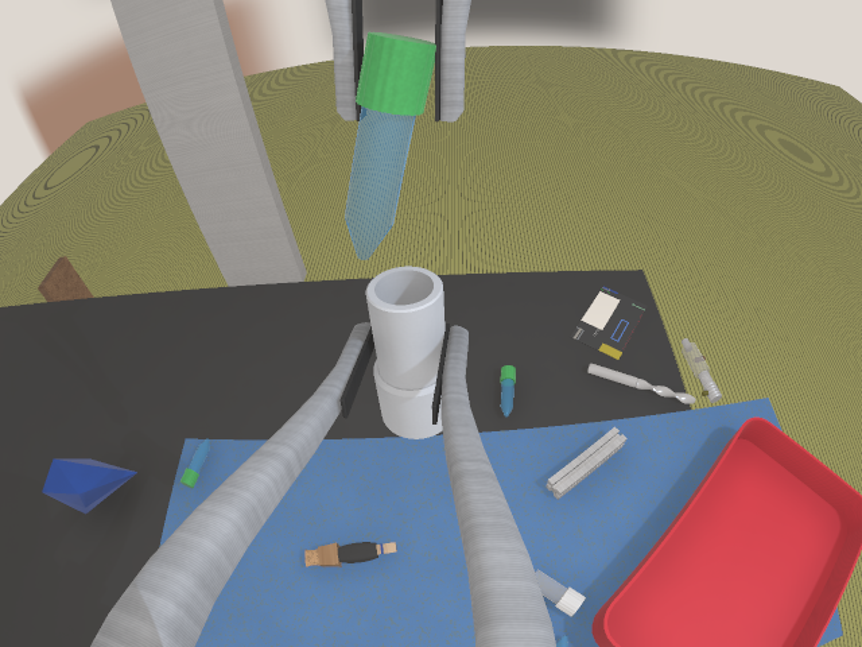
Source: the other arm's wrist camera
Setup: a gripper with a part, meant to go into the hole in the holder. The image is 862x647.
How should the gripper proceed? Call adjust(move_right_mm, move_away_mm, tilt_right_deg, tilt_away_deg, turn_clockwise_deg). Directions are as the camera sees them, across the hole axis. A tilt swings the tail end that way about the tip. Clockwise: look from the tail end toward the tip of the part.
adjust(8.1, -12.9, -15, 0, 0)
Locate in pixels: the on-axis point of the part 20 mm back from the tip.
x=376, y=177
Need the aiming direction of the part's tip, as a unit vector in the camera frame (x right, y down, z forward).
[-0.21, 0.77, 0.60]
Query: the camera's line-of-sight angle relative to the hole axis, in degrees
55
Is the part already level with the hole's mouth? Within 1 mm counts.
Yes
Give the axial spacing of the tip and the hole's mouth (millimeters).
0.9
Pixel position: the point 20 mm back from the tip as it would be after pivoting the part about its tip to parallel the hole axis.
x=351, y=177
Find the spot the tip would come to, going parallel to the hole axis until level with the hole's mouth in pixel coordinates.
x=363, y=260
